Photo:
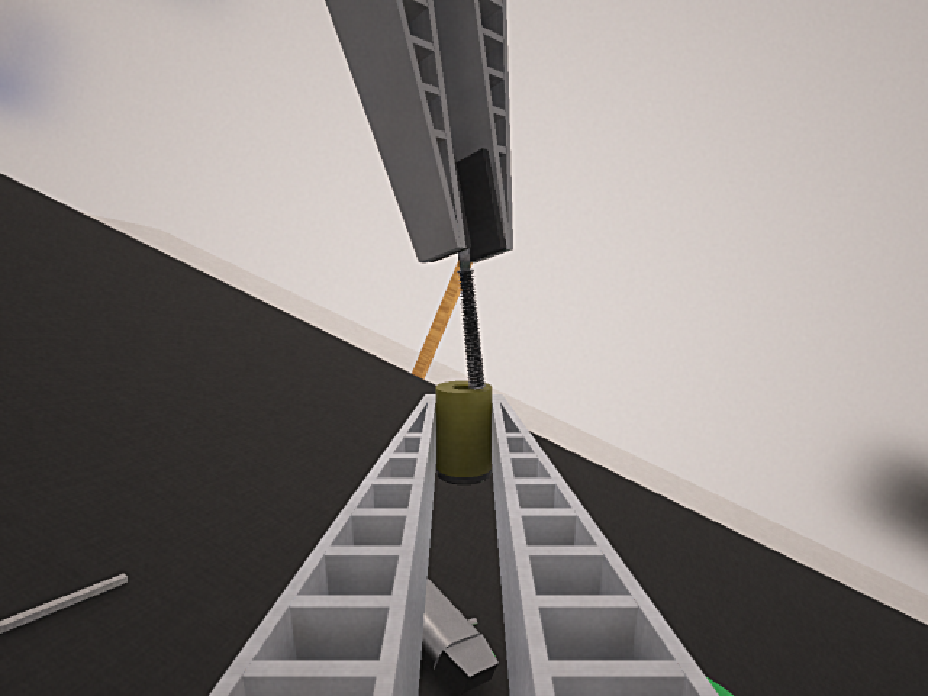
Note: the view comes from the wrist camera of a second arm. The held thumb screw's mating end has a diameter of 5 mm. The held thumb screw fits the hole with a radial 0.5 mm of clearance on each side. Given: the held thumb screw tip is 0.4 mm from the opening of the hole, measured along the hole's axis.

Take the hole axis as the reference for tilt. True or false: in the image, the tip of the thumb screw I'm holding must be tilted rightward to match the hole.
False
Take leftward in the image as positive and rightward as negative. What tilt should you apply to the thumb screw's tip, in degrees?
6°
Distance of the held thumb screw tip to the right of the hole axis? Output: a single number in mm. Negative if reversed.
3.8
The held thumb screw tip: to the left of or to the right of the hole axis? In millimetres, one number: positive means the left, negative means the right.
-3.8
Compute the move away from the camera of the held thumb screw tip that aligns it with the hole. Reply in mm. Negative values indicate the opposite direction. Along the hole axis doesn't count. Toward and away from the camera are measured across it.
2.8
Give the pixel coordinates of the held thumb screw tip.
(477, 387)
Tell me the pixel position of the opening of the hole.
(463, 386)
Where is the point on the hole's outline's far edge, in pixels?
(464, 384)
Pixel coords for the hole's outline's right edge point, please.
(474, 386)
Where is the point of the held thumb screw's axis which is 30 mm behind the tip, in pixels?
(466, 282)
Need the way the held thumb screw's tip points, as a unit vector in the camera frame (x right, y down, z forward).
[0.10, 0.98, 0.15]
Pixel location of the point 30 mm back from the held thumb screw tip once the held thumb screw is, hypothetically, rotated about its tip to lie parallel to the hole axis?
(477, 281)
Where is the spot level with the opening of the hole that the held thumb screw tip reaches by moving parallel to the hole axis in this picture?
(477, 388)
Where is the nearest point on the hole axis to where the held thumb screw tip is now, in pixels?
(463, 385)
